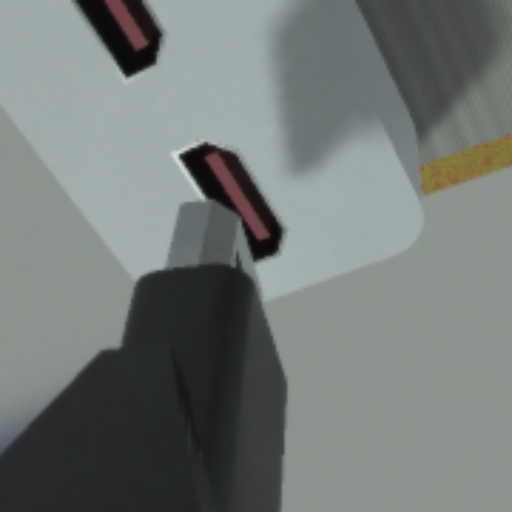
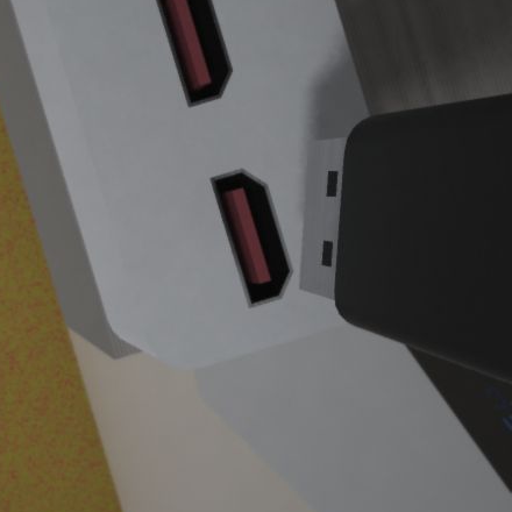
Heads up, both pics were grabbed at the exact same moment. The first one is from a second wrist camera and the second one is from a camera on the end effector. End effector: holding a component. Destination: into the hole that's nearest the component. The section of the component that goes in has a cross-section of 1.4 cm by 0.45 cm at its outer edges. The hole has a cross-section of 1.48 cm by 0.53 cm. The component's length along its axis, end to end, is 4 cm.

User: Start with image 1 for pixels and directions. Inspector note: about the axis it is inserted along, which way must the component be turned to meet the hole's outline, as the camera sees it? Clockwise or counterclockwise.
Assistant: counterclockwise

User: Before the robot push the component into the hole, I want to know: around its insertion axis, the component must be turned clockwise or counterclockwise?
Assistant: Counterclockwise

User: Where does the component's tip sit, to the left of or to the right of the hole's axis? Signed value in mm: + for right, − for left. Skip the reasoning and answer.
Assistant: 0.2

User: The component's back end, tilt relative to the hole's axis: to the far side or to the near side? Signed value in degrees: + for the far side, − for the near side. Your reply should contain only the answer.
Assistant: 6.0

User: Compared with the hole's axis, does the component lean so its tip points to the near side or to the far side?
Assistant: Near side

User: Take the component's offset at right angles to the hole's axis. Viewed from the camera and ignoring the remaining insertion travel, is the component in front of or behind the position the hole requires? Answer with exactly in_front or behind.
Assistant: in_front
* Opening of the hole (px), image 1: (237, 202)
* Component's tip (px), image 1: (227, 258)
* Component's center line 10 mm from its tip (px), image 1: (214, 346)
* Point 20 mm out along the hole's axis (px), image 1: (207, 338)
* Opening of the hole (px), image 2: (254, 235)
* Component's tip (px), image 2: (325, 216)
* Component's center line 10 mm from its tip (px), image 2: (403, 223)
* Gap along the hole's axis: 11.5 mm
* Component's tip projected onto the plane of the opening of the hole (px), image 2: (263, 221)
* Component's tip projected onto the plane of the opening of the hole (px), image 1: (243, 187)
